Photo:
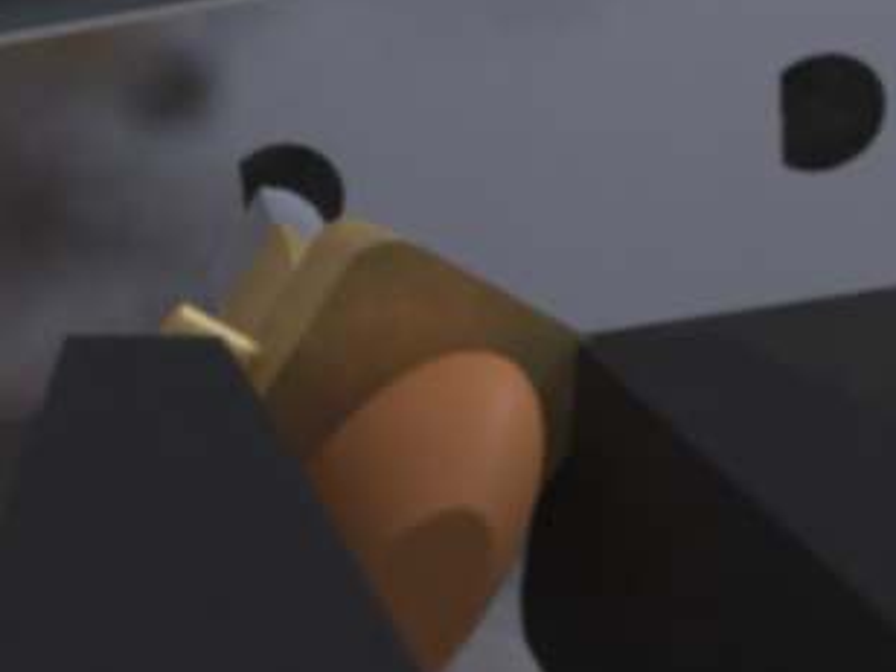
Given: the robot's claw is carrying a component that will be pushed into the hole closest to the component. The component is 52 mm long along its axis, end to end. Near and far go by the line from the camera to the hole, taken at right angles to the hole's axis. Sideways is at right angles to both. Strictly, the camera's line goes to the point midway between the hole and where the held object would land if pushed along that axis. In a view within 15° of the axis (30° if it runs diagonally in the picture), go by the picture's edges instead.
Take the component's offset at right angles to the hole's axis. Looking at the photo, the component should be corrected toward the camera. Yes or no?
No

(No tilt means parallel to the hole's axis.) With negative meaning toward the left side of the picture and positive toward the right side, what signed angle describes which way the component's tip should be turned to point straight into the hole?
-3°

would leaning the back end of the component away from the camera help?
yes

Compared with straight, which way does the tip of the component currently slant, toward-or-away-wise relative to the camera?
Away from the camera

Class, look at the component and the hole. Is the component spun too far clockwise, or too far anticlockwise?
clockwise

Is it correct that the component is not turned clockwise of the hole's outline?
No

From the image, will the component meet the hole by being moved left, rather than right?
No
